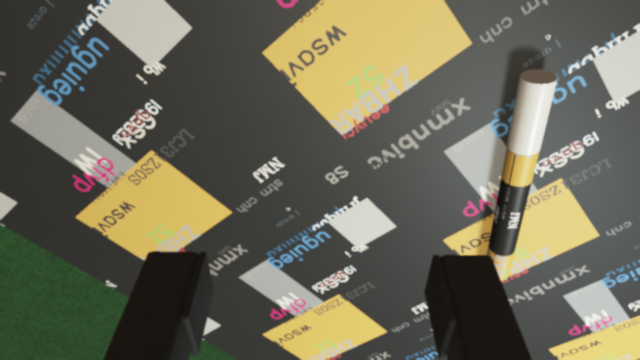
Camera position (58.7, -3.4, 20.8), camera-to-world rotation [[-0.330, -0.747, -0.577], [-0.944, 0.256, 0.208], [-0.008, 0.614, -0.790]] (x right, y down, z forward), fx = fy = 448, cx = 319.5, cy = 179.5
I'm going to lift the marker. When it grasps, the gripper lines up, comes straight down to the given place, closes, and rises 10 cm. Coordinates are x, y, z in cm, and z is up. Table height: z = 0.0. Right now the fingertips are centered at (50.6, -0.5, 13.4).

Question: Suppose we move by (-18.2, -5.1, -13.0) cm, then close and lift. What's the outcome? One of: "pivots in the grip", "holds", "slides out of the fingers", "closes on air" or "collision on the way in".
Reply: closes on air
